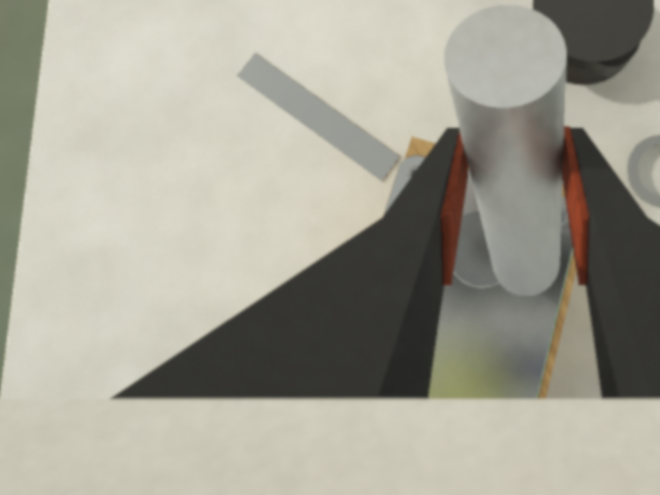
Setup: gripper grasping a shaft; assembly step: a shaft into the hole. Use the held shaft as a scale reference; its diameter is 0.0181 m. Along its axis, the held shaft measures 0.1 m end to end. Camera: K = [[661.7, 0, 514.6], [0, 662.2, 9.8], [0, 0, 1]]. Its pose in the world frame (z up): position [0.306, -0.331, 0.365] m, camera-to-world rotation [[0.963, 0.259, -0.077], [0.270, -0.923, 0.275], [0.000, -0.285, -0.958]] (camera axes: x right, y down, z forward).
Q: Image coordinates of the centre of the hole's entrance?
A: (482, 248)

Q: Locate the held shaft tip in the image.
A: (526, 260)

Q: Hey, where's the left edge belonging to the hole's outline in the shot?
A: (445, 248)

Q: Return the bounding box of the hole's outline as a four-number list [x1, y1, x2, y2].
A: [446, 210, 518, 287]

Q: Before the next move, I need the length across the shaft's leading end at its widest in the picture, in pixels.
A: 69 px

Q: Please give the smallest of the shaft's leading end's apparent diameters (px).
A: 67 px

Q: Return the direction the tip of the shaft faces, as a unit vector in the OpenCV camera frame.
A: [0.04, 0.61, 0.79]

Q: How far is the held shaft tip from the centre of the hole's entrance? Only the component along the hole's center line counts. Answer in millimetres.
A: Unclear from nearly end-on: about 0 to 15 mm. A side view would settle it.

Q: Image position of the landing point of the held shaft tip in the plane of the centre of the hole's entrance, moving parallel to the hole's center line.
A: (525, 259)

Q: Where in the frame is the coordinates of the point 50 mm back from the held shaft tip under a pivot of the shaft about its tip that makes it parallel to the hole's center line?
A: (530, 280)

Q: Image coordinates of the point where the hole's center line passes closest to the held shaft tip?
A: (481, 249)

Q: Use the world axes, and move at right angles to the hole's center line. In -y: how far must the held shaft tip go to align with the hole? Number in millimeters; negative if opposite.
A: +0.6

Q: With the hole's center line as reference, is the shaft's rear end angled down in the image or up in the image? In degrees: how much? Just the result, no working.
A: up, 21 degrees

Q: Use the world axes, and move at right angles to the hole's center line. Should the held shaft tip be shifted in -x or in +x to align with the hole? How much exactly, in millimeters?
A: -x, 12.3 mm

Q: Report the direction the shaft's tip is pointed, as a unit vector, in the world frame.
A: [0.14, -0.33, -0.93]

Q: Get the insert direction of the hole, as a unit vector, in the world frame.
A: [0.00, 0.00, -1.00]

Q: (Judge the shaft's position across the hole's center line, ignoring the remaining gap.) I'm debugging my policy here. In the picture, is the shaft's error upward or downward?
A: Downward

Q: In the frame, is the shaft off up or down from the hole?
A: down

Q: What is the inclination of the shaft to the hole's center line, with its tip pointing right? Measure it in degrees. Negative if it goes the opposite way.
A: +3

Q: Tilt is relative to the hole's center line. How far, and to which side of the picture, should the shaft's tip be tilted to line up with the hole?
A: 3° to the left

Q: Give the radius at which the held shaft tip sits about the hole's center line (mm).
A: 12.3 mm
